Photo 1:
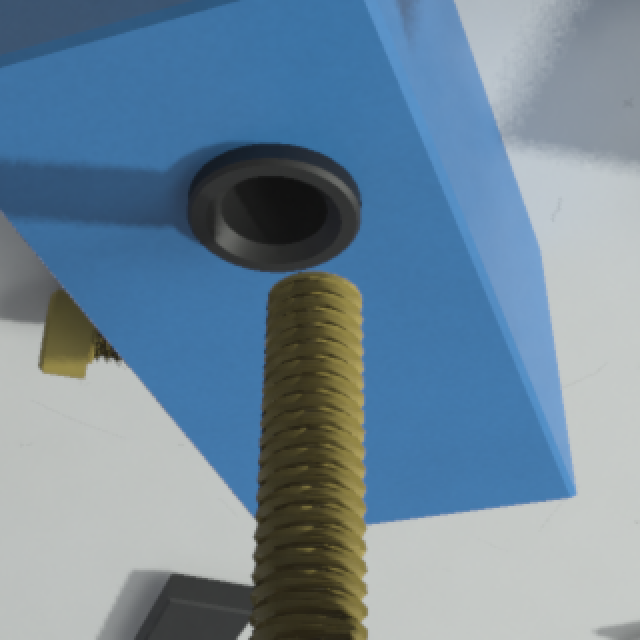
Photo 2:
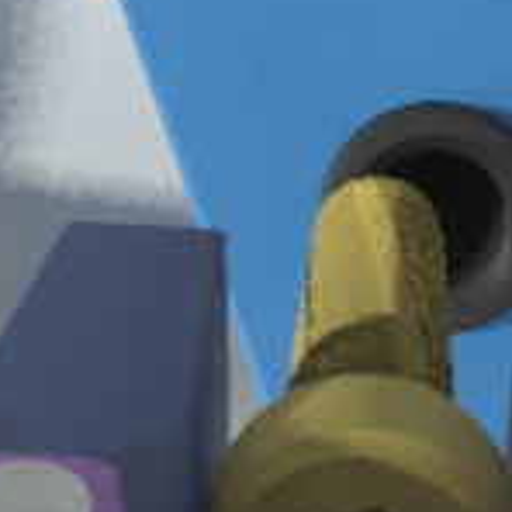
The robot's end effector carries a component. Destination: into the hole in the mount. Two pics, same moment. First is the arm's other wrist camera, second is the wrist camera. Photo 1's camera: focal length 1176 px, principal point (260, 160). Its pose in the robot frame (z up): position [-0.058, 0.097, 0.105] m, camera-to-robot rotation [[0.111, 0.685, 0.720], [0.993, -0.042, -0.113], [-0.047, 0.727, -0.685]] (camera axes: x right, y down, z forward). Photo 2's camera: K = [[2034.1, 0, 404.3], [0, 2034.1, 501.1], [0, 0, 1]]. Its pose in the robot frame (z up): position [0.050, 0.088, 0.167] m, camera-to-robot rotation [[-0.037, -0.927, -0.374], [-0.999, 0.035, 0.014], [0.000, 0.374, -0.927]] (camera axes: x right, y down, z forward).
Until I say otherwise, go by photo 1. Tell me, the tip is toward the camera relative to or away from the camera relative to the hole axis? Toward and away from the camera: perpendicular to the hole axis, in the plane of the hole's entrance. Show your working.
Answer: Photo 1: tip at (314, 298), hole at (273, 221)
Photo 2: tip at (377, 239), hole at (435, 225)
Let g be the gap along the axis, d the offset away from photo 1's camera, and s the offset to the right in photo 1
s ≈ 3.7 mm
In photo 1 it looks 6.0 mm out along the axis: 0.76 g + 0.65 d - 0.02 s = 6.0
In photo 2 it looks 0.7 mm out along the axis: 0.25 g - 0.96 d - 0.13 s = 0.7
Solving: g = 7.4 mm, d = 0.7 mm
So: Away
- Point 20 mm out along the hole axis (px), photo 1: (262, 427)
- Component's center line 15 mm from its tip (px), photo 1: (311, 464)
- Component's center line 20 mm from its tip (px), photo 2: (373, 339)
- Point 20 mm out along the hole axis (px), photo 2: (440, 316)
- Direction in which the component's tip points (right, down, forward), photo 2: [0.00, -0.37, 0.93]
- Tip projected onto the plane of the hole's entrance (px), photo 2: (379, 210)
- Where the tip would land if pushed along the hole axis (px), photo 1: (315, 228)
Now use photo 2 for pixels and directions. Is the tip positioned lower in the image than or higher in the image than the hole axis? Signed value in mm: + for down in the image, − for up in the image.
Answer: -1.0
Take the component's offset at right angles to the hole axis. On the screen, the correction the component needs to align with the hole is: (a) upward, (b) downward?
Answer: (b) downward
